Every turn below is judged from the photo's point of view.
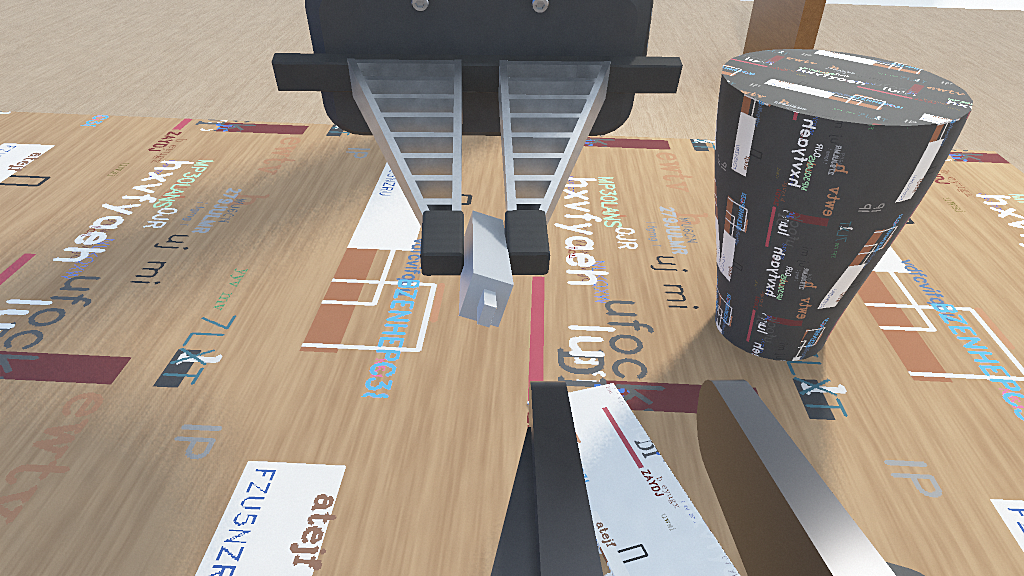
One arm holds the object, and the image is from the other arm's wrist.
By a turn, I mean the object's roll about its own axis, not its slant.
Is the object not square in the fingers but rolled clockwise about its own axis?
Yes

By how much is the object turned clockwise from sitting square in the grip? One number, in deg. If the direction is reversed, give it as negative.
+18
